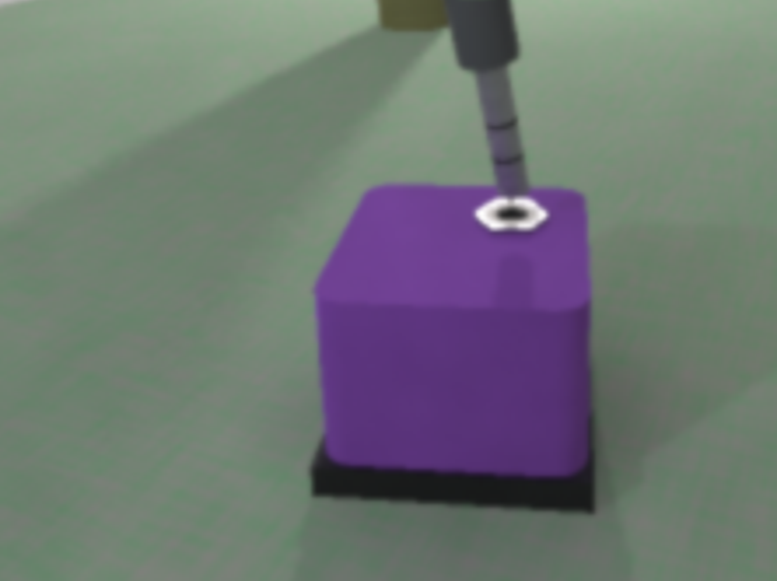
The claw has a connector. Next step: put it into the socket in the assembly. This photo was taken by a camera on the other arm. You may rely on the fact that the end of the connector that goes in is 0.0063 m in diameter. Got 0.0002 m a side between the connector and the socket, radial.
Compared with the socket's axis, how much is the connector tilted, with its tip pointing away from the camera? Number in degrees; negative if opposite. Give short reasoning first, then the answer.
If it were straight, the connector would be seen about 66° from end-on
It's seen about 57° from end-on
Its top leans 66 - 57 = 9° toward the camera, so its tip points away from the camera
=> 9

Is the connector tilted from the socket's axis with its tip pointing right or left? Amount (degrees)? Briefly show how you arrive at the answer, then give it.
Tip at [515, 195]
30 mm back along its center line: [488, 57]
If it were straight, that would be at [514, 46]
The difference has a component of 25.3 px left
At about 5.43 px/mm, that's 25.3 / 5.43 = 4.7 mm
Its top leans asin(4.7 / 30) = 9° that way, so its tip points right
=> right, 9 deg

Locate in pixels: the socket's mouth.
[511, 214]

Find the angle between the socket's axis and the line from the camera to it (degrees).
65 deg

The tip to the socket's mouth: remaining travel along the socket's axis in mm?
5.3 mm

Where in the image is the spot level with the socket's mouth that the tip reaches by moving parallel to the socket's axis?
[515, 220]
